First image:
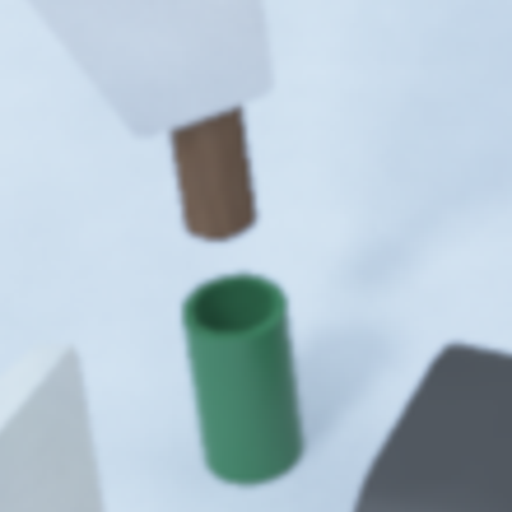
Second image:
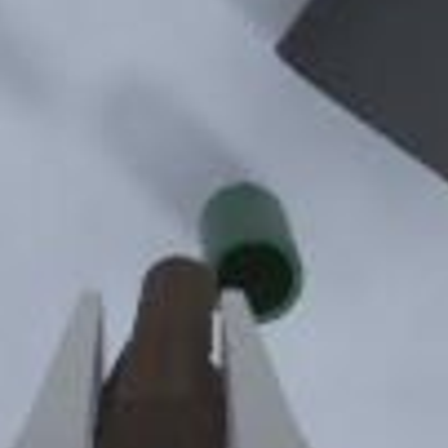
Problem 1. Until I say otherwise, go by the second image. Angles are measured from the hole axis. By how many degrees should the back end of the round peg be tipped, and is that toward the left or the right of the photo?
3°, toward the right.
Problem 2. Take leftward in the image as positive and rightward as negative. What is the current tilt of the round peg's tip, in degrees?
-3°
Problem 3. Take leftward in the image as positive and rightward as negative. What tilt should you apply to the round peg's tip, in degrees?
3°
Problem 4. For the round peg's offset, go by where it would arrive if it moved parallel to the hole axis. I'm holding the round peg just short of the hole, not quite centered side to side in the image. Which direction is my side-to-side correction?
Rightward.
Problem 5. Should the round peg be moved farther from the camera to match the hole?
Yes
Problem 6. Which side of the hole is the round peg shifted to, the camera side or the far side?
The camera side, 2 mm.
